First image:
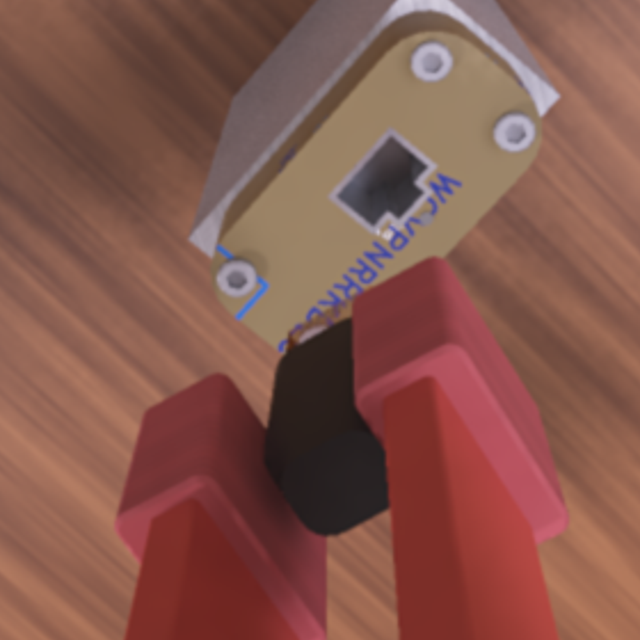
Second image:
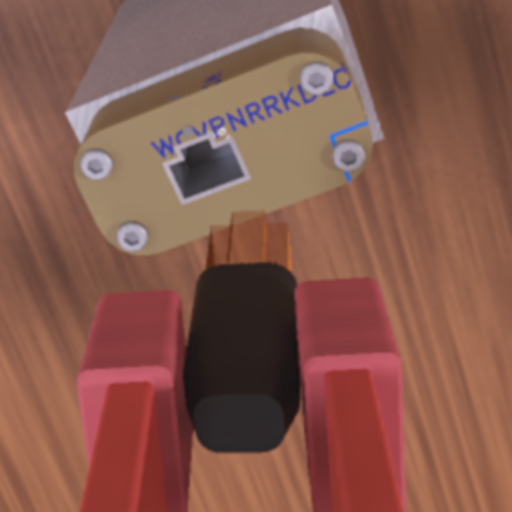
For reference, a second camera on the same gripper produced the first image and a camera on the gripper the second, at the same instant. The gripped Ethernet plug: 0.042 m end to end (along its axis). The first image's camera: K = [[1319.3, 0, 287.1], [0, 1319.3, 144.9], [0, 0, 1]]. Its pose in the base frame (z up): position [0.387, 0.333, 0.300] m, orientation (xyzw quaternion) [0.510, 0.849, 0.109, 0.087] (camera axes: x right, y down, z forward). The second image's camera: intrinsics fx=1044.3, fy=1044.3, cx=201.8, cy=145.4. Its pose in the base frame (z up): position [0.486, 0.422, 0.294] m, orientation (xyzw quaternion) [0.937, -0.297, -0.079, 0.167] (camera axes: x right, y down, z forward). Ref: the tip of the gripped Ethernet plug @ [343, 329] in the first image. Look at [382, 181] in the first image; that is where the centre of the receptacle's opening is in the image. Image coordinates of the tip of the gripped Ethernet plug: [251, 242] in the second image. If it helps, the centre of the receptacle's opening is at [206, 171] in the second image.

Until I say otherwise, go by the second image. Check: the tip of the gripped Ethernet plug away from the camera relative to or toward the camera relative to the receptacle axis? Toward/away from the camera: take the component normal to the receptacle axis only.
toward

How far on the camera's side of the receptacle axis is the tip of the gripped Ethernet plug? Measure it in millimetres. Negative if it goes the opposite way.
4.4

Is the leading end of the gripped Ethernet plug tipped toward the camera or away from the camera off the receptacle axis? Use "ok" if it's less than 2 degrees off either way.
toward

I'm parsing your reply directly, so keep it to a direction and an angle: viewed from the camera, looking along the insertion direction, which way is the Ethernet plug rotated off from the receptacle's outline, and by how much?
clockwise 18°

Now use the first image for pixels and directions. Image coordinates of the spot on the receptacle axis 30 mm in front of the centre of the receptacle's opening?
[389, 253]

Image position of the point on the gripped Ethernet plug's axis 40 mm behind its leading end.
[341, 476]

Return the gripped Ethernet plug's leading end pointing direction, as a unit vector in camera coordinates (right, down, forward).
[0.04, -0.20, 0.98]

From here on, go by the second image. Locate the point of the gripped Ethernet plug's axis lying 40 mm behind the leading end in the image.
[239, 415]

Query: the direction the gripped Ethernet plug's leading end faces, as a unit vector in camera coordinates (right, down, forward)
[0.08, -0.42, 0.90]

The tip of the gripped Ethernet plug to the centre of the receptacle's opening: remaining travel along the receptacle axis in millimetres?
37.2 mm

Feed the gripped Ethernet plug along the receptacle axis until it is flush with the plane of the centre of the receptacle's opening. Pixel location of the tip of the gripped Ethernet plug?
[252, 152]

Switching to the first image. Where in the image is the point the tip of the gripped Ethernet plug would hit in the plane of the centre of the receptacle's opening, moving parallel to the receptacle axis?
[342, 227]
